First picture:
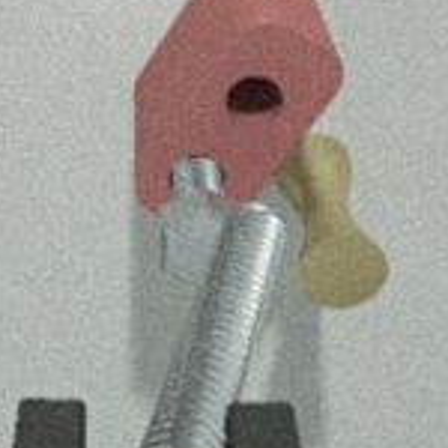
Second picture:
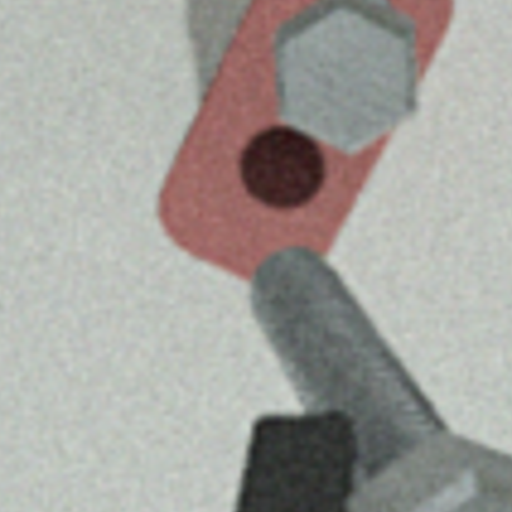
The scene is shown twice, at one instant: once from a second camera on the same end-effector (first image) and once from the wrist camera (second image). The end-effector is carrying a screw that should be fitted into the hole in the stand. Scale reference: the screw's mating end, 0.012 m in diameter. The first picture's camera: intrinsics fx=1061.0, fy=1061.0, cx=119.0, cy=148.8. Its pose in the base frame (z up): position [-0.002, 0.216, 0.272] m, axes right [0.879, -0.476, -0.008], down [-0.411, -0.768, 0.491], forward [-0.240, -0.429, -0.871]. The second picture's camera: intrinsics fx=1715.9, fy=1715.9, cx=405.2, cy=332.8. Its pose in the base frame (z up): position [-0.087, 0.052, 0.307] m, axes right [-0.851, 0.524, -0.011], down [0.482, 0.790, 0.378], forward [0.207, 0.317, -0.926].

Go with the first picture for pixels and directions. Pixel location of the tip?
(254, 228)
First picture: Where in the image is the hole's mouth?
(254, 102)
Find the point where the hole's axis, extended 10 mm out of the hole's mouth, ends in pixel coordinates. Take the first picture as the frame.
(258, 122)
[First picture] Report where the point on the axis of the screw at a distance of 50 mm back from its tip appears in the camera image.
(195, 411)
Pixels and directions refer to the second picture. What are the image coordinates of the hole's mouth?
(282, 168)
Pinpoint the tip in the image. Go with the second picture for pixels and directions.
(292, 289)
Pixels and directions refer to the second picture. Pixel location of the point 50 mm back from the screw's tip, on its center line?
(395, 454)
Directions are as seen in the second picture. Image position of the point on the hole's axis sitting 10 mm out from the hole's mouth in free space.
(277, 187)
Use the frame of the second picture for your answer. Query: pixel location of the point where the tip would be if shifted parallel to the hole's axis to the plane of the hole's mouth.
(317, 168)
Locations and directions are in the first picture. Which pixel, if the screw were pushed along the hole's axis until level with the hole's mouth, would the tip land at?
(230, 100)
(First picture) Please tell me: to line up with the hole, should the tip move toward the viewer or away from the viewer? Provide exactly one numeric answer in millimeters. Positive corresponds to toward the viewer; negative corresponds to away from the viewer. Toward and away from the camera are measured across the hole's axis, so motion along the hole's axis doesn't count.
-1.5
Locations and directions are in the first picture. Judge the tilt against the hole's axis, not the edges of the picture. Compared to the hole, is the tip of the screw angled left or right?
Right.
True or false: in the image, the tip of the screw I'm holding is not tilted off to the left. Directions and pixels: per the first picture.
True
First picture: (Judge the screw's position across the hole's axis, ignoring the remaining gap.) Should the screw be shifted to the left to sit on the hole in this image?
No
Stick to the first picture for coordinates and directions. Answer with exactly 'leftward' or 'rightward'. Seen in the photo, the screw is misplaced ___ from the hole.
leftward
